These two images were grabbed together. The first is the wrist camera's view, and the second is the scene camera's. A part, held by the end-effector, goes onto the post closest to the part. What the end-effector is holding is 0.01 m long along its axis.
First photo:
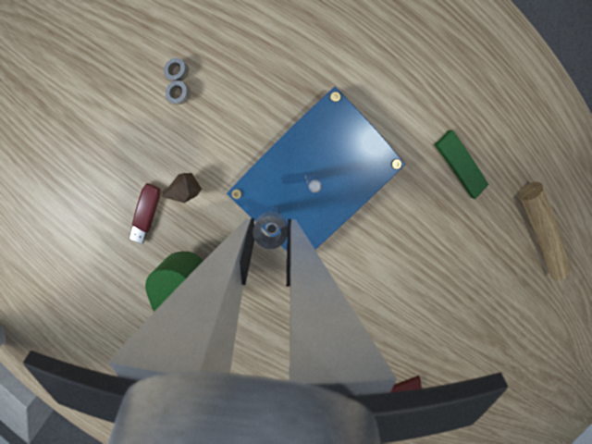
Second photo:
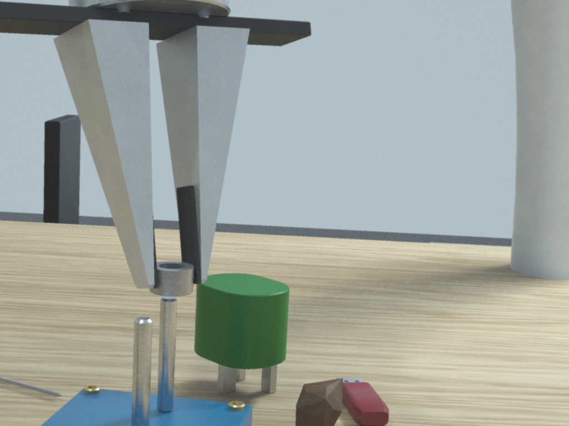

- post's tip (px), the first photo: (271, 228)
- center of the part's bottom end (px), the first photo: (271, 227)
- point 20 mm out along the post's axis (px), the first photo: (269, 240)
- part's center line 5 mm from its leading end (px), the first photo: (270, 230)
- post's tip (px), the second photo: (168, 297)
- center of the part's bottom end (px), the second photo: (171, 291)
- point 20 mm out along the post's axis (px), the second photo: (170, 246)
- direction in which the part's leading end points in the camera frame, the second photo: [-0.05, 0.98, 0.17]
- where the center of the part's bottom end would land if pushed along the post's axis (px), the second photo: (170, 298)
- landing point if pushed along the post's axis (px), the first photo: (271, 225)
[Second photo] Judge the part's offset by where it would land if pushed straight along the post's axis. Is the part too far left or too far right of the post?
right
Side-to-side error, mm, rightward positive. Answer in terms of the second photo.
1 mm
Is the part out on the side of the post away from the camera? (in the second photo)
No
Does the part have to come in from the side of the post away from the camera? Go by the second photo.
No
